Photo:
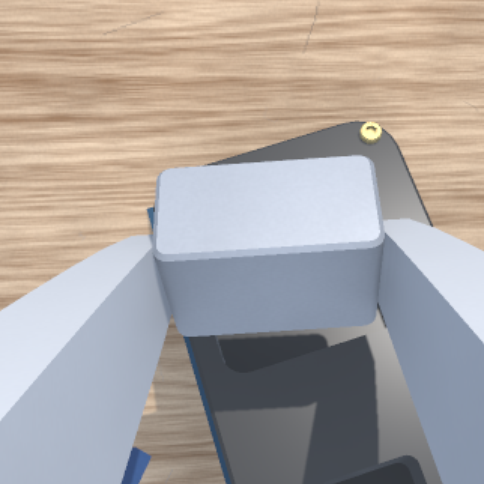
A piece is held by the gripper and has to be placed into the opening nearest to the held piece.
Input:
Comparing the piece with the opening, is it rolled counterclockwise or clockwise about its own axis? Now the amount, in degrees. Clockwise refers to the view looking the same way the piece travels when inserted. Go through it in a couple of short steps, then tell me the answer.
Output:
Across its leading end, its midline runs from (182, 294) to (367, 282)
Matched to the opening, that would run from (185, 314) to (361, 263)
So it's rolled about 15° clockwise
So: 15° clockwise
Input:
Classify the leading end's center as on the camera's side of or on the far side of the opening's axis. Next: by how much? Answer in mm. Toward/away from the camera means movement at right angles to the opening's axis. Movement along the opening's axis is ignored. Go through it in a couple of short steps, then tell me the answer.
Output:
Leading end at (274, 288), opening at (304, 296)
Gap along the axis ≈ 19.4 mm
Pushed straight in, it lands at (277, 316)
Its miss has a component of 19.2 px towards the camera
Scale that way ≈ 4.25 px/mm
Offset = 19.2 / 4.25 = 4.5 mm
So: 4.5 mm to the camera's side
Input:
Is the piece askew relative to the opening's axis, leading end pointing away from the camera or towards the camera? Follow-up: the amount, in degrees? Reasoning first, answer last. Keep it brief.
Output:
Leading end at (274, 288)
20 mm back along its center line: (268, 227)
If it were straight, that would be at (270, 251)
The difference has a component of 26.0 px away from the camera
At about 5.25 px/mm, that's 26.0 / 5.25 = 5.0 mm
Its back end leans asin(5.0 / 20) = 14° that way, so its leading end points towards the camera
So: 14° towards
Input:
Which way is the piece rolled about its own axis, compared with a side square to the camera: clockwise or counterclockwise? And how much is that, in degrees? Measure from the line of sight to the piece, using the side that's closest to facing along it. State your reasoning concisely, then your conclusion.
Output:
Across its leading end, its midline runs from (182, 294) to (367, 282)
Square to the camera, that would run from (182, 297) to (366, 279)
So it's rolled about 2° clockwise
So: 2° clockwise
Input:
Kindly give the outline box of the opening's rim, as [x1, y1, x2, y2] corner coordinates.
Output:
[196, 218, 416, 379]
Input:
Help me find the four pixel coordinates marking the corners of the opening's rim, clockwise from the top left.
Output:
(196, 274), (375, 218), (416, 318), (228, 379)
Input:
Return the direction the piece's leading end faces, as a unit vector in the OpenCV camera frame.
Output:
[0.06, 0.56, 0.83]
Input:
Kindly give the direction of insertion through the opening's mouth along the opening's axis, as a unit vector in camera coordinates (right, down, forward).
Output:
[0.04, 0.34, 0.94]
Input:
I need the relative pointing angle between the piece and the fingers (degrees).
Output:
50
